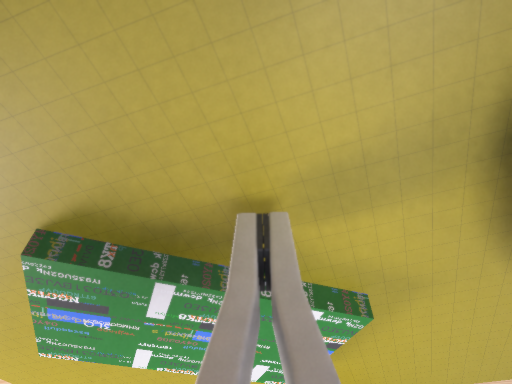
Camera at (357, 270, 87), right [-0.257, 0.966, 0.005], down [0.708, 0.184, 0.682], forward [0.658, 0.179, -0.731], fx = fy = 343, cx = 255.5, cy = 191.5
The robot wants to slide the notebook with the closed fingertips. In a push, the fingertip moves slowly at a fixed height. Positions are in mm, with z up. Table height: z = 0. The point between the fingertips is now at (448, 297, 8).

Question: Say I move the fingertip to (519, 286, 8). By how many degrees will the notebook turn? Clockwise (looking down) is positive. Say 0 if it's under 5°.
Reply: 0

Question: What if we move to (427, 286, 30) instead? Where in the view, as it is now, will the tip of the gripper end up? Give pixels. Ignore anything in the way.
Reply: (247, 243)
